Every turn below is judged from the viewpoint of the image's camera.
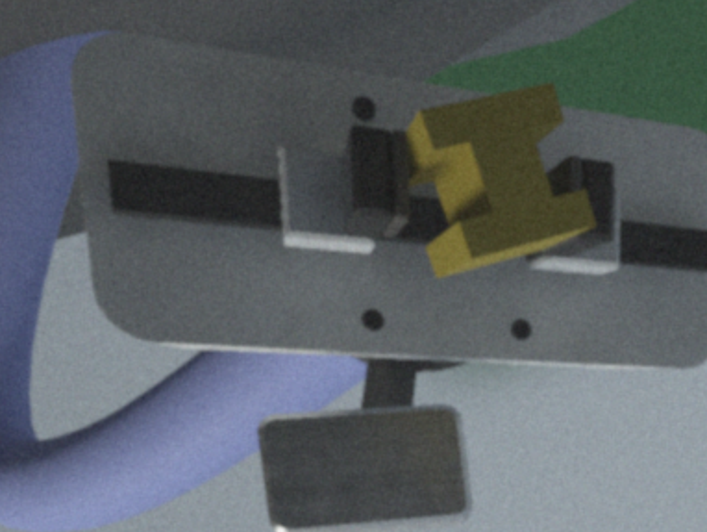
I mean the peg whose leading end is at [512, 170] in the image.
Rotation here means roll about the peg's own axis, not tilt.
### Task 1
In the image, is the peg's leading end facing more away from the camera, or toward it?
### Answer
toward
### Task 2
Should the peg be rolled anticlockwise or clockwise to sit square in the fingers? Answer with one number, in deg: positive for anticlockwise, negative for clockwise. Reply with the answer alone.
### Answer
-20
